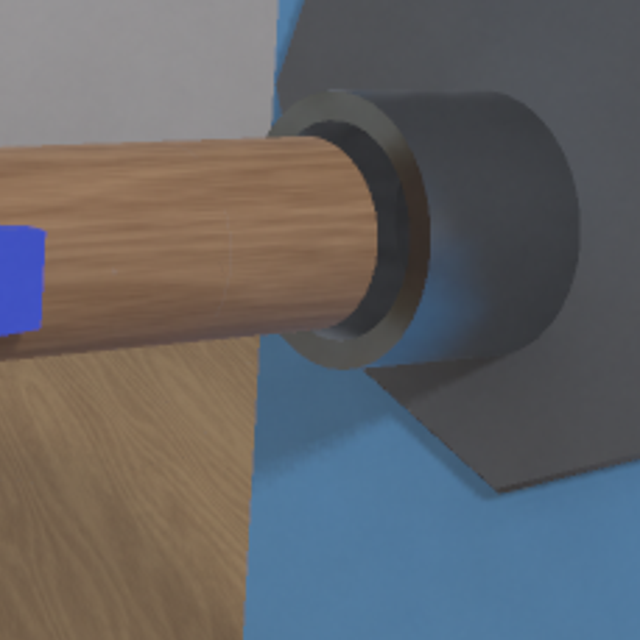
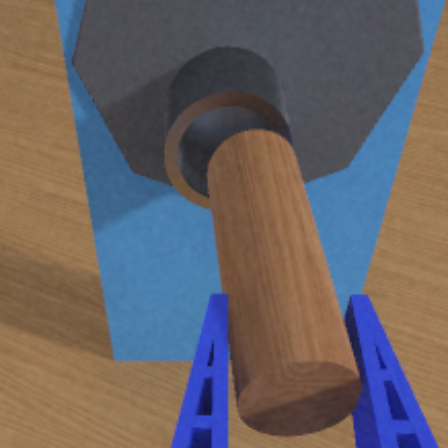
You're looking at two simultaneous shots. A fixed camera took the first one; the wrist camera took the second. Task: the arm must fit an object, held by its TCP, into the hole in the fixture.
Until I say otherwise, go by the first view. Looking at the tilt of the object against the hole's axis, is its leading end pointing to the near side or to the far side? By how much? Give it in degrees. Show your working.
If it were straight, the object would be seen about 49° from end-on
It's seen about 46° from end-on
Its back end leans 49 - 46 = 3° to the near side, so its leading end points to the far side
Answer: far side, 3°
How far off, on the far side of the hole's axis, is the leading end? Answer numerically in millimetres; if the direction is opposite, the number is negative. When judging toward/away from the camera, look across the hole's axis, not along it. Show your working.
The first view: leading end at (307, 232), hole at (333, 230)
The second view: leading end at (251, 172), hole at (227, 156)
Let g be the gap along the axis, d the offset away from the first view's camera, and s the offset downward in the first view
s ≈ 0.2 mm
In the first view it looks 3.8 mm out along the axis: 0.75 g + 0.66 d = 3.8
In the second view it looks 7.2 mm across the axis (right is positive): -1.0 d + 0.07 s = 7.2
Solving: g = 11.4 mm, d = -7.2 mm
Answer: -7.2
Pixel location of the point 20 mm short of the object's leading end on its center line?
(207, 239)
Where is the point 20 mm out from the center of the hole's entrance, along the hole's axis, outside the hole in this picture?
(232, 235)
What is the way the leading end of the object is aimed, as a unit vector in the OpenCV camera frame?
[0.78, -0.01, 0.62]
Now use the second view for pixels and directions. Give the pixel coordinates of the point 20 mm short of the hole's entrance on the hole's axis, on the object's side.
(230, 191)
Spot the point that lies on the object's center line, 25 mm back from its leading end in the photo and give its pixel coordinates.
(261, 220)
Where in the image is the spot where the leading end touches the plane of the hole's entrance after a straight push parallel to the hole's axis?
(249, 153)
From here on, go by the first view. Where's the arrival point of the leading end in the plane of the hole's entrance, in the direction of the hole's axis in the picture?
(365, 230)
